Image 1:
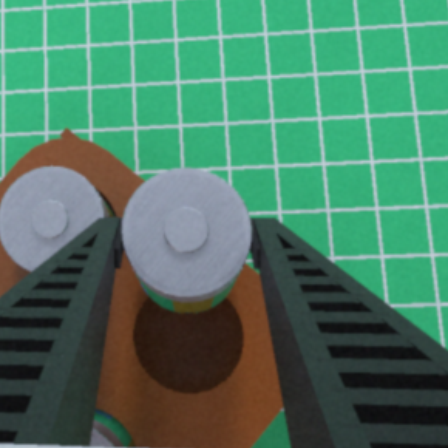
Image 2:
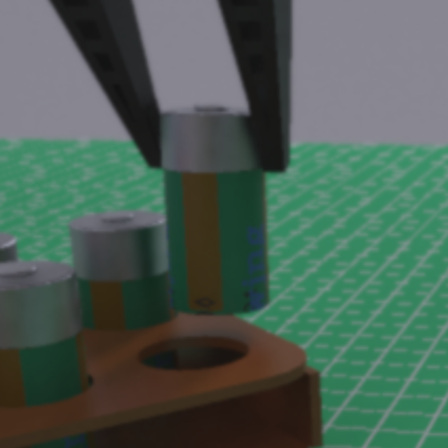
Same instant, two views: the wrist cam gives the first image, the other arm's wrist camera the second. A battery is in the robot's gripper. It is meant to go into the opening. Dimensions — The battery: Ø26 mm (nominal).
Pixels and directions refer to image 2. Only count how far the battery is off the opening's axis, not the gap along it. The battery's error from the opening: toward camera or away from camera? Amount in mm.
Away from camera, 16.8 mm.
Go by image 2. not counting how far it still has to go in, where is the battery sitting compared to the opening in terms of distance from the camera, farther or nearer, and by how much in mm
farther, 16.8 mm
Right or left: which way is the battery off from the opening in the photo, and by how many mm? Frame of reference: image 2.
Right, 7.8 mm
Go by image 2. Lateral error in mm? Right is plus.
7.8 mm
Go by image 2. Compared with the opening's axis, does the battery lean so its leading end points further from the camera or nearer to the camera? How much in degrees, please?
2° nearer
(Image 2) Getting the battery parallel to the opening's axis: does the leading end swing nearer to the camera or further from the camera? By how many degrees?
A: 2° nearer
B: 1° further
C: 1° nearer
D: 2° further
D
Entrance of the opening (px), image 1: (188, 336)
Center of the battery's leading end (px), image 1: (186, 261)
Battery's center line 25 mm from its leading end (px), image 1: (186, 247)
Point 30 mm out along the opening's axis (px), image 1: (187, 337)
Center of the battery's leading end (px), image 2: (220, 305)
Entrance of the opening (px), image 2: (193, 352)
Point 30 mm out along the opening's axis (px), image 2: (183, 235)
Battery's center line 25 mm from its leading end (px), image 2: (216, 210)
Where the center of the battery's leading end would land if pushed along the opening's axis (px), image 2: (222, 331)
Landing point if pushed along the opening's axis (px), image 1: (186, 263)
